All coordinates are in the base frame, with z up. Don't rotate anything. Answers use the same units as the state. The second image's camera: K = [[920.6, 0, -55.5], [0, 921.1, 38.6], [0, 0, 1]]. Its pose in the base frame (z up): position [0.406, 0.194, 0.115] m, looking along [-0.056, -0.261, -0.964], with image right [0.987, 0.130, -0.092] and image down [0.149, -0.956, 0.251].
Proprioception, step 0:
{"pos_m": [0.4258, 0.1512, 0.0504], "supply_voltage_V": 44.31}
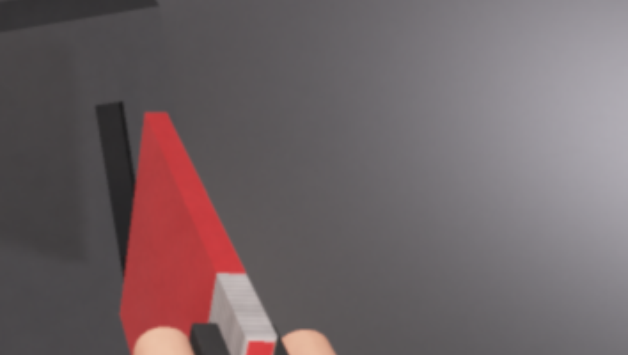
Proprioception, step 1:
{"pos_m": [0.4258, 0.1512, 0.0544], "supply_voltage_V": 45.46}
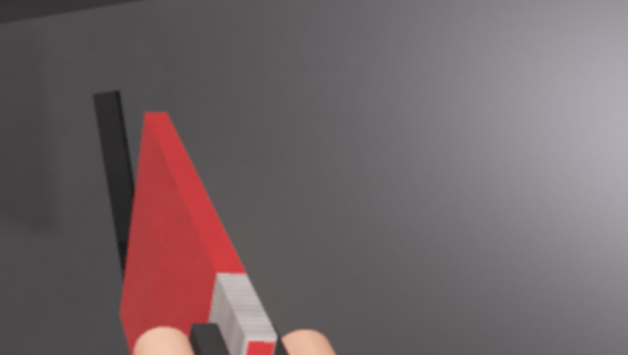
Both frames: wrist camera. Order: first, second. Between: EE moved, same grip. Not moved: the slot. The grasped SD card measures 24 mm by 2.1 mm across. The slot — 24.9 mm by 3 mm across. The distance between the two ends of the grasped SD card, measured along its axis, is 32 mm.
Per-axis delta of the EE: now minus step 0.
[0.0000, 0.0000, 0.0040]
